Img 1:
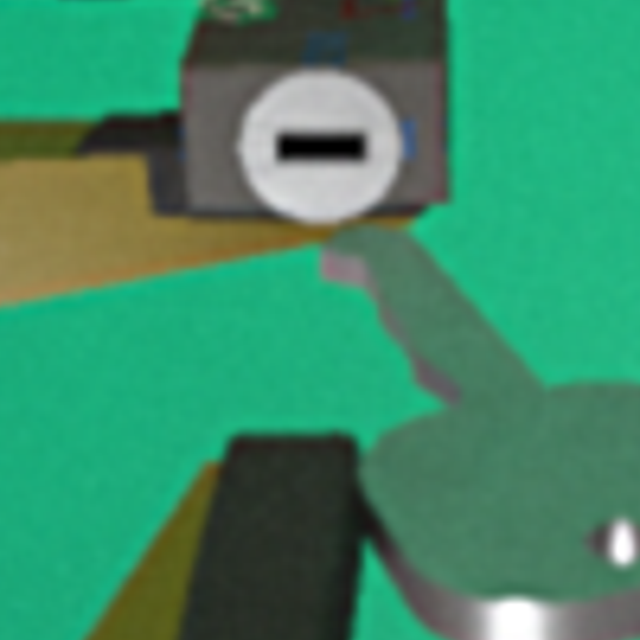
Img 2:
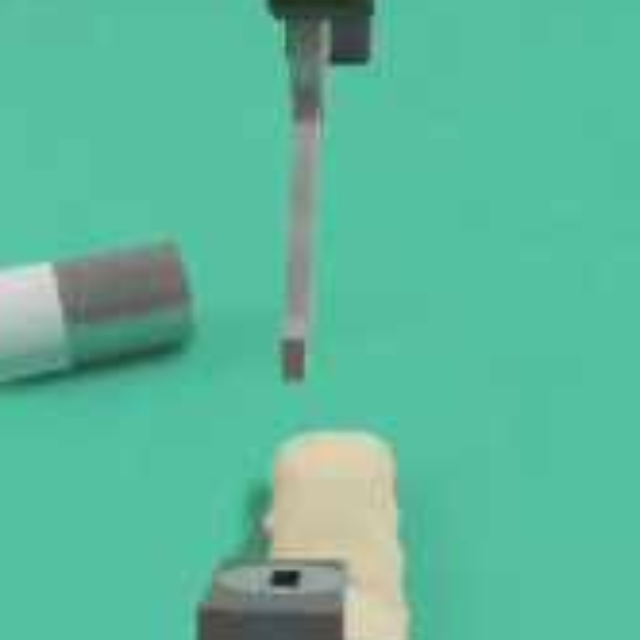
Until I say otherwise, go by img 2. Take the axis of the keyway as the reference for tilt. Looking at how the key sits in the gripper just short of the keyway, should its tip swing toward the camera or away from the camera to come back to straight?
Its tip should swing 20° away from the camera.

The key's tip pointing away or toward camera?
toward

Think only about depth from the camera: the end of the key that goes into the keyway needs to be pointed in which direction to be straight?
Away from the camera

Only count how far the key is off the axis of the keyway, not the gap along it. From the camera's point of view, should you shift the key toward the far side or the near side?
The near side

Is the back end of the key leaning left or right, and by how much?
Right, 2°

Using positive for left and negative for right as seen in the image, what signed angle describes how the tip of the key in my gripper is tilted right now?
2°

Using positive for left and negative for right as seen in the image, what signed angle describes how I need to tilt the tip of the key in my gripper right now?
-2°
